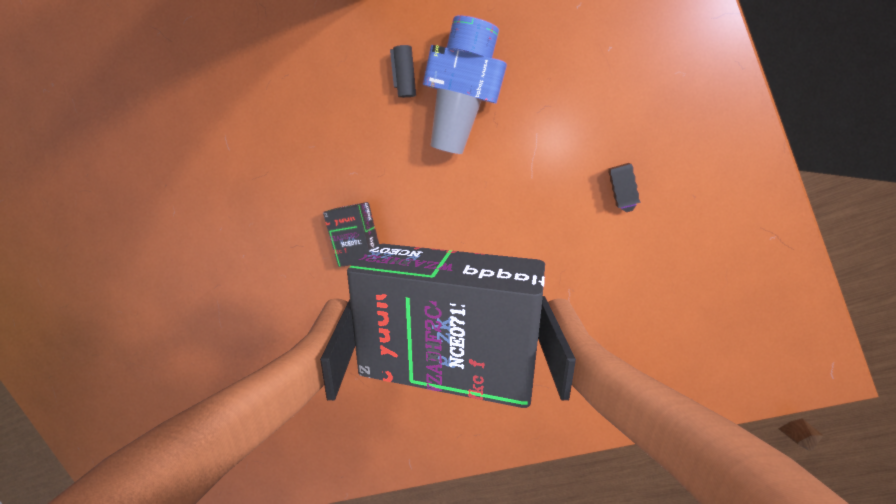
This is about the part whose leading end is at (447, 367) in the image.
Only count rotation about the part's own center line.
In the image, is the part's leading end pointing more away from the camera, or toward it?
Away
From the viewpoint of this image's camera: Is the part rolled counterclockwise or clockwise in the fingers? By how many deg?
15.2 degrees clockwise
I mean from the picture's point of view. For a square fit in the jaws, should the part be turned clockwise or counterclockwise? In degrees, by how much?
15.2 degrees counterclockwise
